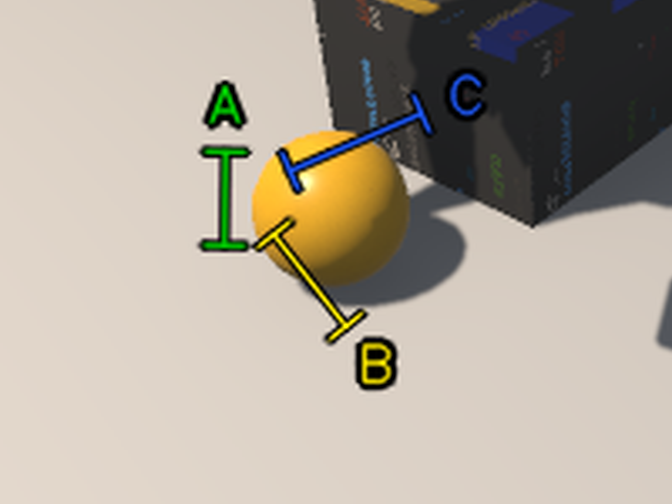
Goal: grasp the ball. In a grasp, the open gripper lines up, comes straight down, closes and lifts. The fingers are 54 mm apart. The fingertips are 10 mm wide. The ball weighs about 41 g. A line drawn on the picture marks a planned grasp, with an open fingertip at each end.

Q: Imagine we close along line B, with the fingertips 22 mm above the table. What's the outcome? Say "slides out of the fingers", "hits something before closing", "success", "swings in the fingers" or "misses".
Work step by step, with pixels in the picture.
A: Open fingertips: [273, 234] and [346, 326]
Way in: a finger hits the ball at [276, 168].
Answer: hits something before closing
